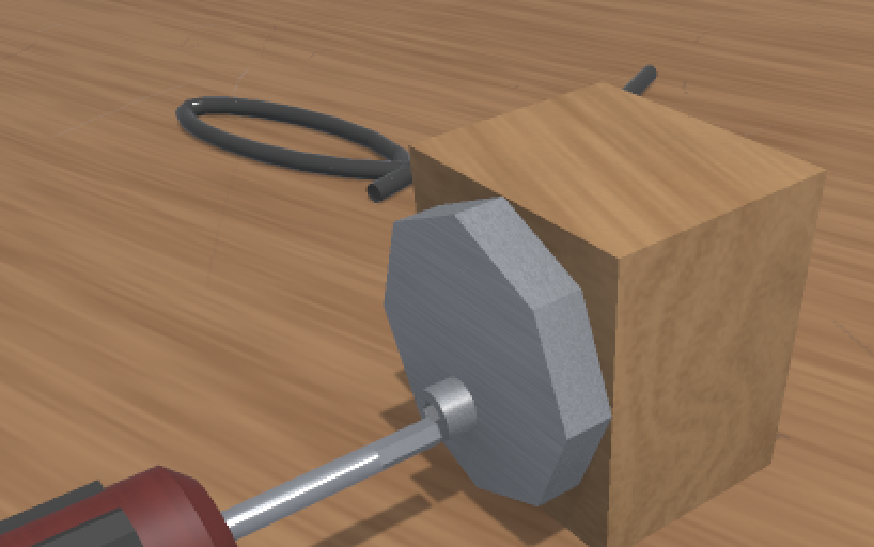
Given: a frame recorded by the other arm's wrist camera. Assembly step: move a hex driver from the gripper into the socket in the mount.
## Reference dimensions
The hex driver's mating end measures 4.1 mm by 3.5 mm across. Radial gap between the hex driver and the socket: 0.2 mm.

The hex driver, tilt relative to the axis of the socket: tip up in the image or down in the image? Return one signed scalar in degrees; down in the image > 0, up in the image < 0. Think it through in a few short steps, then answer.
Tip at [434, 430]
30 mm back along its center line: [240, 520]
If it were straight, that would be at [241, 521]
The difference has a component of 1.2 px up in the image
At about 7.93 px/mm, that's 1.2 / 7.93 = 0.2 mm
Its rear end leans asin(0.2 / 30) = 0° that way
=> 0
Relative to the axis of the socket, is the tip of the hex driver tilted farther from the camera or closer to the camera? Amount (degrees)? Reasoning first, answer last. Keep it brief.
If it were straight, the hex driver would be seen about 66° from end-on
It's seen about 66° from end-on
Its rear end leans 66 - 66 = 0°
=> 0°
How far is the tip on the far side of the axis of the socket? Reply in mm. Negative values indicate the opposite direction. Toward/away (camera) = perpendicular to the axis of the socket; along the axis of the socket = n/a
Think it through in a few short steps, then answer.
Tip at [434, 430], socket at [432, 416]
Gap along the axis ≈ 1.0 mm
Pushed straight in, it lands at [441, 427]
Its miss has a component of 3.1 px closer to the camera
Scale that way ≈ 2.9 px/mm
Offset = 3.1 / 2.9 = 1.1 mm
=> -1.1
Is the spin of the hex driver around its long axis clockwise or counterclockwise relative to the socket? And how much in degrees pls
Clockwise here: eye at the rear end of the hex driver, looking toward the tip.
Hard to tell from this view: somewhere between 26° clockwise and 8° counterclockwise. A closer look or another angle would help.
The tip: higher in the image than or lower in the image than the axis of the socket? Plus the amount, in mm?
1.9 mm lower
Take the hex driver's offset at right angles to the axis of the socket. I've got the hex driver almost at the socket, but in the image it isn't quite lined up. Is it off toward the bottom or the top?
bottom
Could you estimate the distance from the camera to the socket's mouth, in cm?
14.1 cm
